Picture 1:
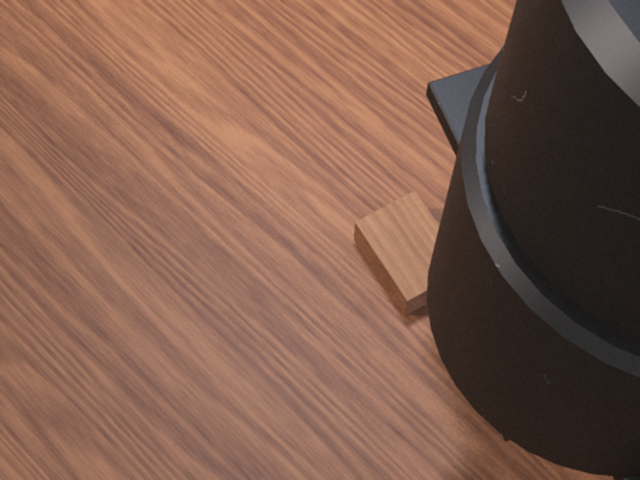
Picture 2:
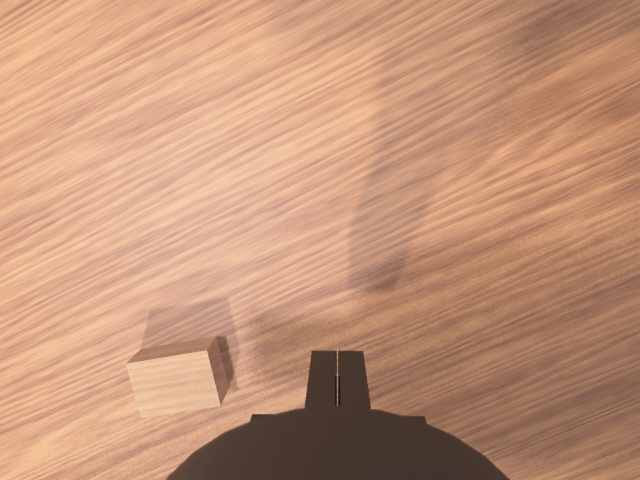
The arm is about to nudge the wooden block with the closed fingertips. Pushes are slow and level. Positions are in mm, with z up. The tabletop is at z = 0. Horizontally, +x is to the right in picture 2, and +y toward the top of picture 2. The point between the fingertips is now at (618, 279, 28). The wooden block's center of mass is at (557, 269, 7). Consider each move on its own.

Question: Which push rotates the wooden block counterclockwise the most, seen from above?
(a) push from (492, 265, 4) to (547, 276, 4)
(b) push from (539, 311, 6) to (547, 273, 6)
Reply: (b)

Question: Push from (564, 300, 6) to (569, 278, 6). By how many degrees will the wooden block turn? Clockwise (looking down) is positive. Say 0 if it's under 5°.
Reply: 35

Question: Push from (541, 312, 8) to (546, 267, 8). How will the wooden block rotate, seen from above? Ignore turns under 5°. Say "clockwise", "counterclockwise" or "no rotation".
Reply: counterclockwise

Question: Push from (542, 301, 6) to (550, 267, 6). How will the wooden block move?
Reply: It slides, and turns counterclockwise by about 30° (seen from above).

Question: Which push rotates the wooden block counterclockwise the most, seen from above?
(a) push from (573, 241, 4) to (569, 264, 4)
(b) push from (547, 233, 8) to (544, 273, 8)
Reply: (a)

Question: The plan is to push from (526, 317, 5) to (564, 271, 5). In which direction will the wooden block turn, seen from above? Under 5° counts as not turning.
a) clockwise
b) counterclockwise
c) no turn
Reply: a

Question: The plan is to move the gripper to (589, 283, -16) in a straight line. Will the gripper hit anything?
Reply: Yes

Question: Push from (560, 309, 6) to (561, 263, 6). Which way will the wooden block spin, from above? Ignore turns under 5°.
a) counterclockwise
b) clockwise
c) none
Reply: b

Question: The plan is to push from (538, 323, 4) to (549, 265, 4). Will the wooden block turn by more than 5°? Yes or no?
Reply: Yes

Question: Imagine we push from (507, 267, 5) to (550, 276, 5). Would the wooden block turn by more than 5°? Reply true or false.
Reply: true
